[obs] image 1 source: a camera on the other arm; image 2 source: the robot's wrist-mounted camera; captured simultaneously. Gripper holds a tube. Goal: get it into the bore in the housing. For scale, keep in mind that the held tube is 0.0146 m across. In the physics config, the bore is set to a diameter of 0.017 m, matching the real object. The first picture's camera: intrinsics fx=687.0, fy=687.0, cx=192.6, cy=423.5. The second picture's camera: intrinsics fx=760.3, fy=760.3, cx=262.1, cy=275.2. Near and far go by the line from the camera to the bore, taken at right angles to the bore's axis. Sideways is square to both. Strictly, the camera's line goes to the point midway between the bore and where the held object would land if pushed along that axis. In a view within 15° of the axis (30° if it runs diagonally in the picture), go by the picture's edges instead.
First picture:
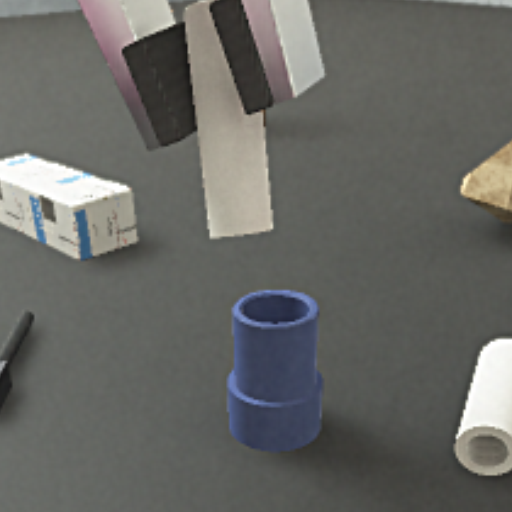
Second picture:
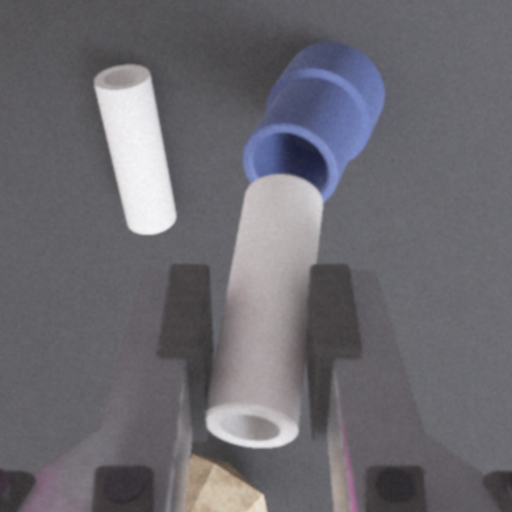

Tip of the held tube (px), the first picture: [241, 232]
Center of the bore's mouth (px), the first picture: [275, 307]
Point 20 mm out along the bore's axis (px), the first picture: [276, 229]
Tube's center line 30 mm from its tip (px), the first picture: [226, 90]
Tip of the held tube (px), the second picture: [283, 201]
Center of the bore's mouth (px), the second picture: [288, 168]
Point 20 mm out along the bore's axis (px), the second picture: [257, 223]
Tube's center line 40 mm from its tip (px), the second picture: [255, 391]
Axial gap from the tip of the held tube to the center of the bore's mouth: 2.1 cm
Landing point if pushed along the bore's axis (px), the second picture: [315, 145]
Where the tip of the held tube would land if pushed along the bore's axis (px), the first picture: [243, 314]

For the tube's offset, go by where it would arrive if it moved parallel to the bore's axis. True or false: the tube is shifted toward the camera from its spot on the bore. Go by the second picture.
True

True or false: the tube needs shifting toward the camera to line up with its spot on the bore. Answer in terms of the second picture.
False

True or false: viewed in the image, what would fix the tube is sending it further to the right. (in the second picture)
False

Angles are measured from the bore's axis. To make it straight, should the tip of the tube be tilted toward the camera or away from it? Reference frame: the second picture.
The tip should be tilted 7° away from the camera.

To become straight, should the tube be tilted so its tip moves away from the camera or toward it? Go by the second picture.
It should be tilted so its tip moves away from the camera.

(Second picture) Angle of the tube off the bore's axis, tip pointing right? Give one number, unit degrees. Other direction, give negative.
-15

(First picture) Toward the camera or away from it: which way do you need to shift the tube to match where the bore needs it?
Away

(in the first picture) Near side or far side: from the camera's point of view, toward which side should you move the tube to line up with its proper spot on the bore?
Far side

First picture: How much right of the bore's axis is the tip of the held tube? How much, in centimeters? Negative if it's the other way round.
-0.8

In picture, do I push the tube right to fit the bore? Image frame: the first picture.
Yes
